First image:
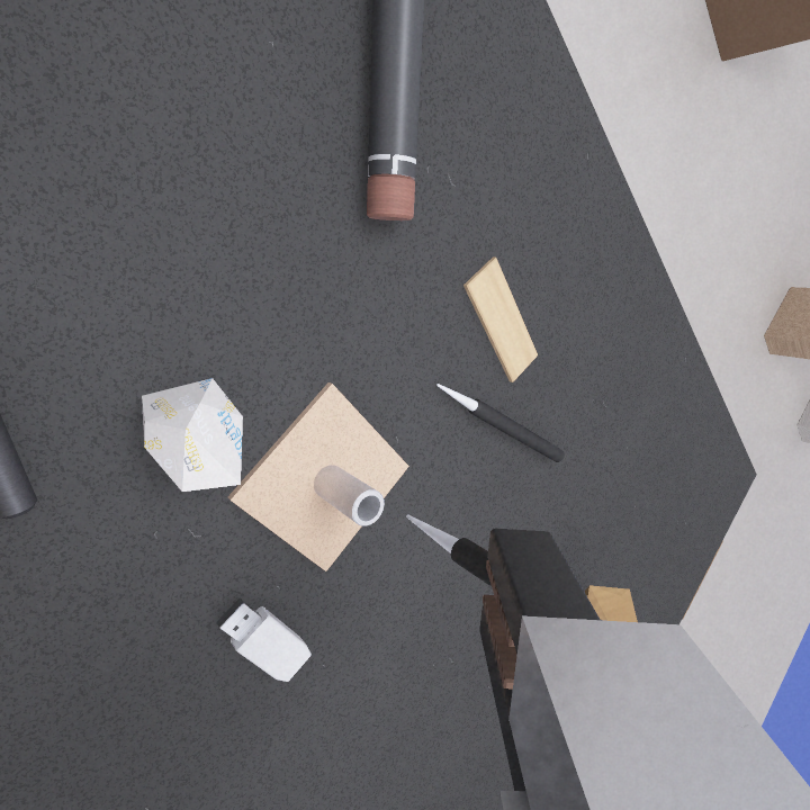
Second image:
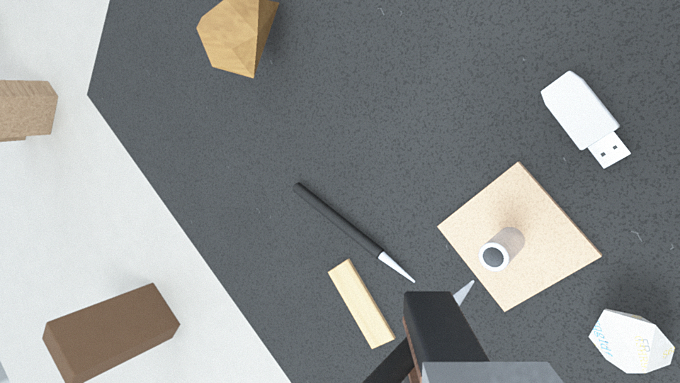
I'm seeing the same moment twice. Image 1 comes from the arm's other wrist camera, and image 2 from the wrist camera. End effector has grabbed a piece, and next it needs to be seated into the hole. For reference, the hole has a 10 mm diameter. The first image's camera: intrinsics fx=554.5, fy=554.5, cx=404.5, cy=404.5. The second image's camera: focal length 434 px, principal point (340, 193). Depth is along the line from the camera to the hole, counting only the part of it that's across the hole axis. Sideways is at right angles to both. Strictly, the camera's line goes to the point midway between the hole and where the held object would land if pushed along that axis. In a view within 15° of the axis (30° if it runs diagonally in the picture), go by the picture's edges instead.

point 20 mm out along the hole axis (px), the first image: (400, 529)
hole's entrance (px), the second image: (493, 257)
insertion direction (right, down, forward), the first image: [-0.59, -0.22, 0.78]
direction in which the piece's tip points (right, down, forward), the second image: [0.57, -0.20, 0.80]
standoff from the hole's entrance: 20.8 mm
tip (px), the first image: (407, 516)
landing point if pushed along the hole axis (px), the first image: (373, 494)
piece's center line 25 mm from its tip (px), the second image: (452, 304)
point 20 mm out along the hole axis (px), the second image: (478, 271)
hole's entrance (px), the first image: (369, 508)
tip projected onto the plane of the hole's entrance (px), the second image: (488, 266)
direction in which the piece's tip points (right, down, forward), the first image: [-0.57, -0.21, 0.79]
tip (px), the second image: (473, 281)

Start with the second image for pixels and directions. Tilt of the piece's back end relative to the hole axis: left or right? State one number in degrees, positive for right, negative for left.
1

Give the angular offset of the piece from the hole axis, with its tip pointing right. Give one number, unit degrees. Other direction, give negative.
-1
